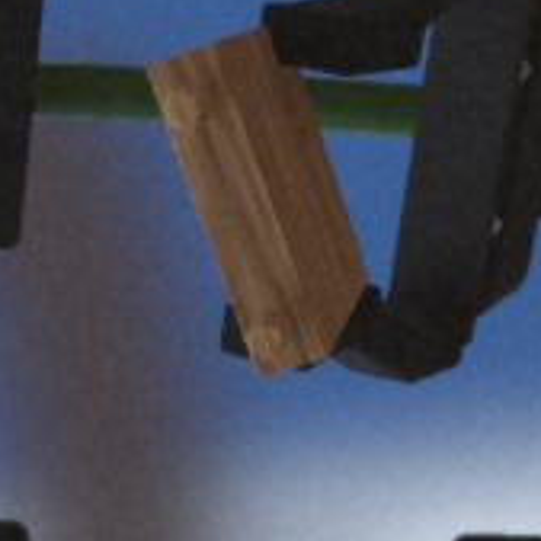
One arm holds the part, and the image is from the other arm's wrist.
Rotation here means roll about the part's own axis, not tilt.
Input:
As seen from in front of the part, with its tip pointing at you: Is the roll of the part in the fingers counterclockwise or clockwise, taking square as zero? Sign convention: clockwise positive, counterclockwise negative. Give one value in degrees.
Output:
-28
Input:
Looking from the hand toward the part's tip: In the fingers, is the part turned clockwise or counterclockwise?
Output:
Clockwise
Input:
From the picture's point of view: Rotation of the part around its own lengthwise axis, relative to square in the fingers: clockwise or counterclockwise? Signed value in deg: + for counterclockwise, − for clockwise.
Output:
+28
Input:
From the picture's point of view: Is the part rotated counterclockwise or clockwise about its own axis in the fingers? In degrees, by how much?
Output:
Counterclockwise, 28°
